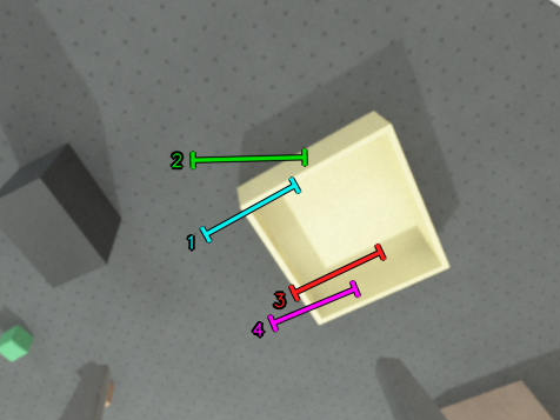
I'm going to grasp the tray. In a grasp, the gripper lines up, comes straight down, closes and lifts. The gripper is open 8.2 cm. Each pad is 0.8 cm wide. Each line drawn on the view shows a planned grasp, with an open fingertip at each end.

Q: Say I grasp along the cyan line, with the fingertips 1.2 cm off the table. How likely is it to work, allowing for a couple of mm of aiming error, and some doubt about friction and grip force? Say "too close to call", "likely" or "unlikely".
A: likely
